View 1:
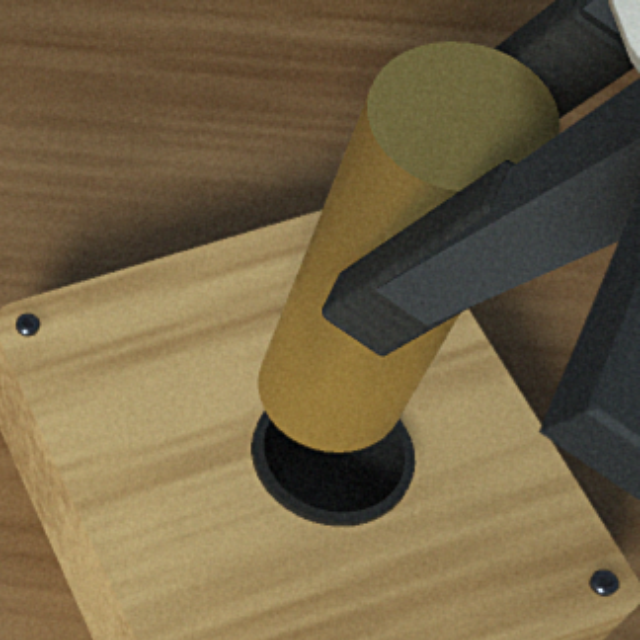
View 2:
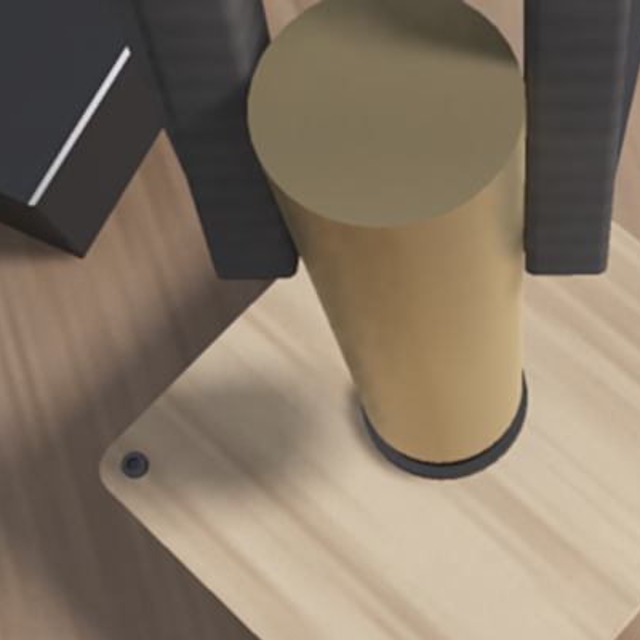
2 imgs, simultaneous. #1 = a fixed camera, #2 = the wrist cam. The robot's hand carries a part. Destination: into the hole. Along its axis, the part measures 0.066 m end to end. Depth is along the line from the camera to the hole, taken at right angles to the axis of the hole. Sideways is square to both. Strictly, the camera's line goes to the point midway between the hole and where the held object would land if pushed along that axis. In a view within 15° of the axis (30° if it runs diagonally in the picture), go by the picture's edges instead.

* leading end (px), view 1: [330, 388]
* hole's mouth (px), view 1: [333, 450]
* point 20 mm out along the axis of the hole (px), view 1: [365, 386]
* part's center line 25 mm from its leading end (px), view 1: [372, 301]
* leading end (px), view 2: [441, 385]
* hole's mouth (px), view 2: [443, 396]
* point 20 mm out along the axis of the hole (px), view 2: [428, 350]
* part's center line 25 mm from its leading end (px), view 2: [427, 311]
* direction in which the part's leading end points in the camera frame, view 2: [0.03, 0.27, 0.96]
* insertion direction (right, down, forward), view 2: [0.07, 0.26, 0.96]
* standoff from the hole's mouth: 18.6 mm
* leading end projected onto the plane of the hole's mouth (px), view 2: [454, 424]
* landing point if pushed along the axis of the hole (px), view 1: [303, 447]
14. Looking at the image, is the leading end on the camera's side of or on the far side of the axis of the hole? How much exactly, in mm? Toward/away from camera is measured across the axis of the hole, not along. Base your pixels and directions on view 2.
4.9 mm to the camera's side
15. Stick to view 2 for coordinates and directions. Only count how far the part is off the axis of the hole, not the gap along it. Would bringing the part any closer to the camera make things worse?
Yes
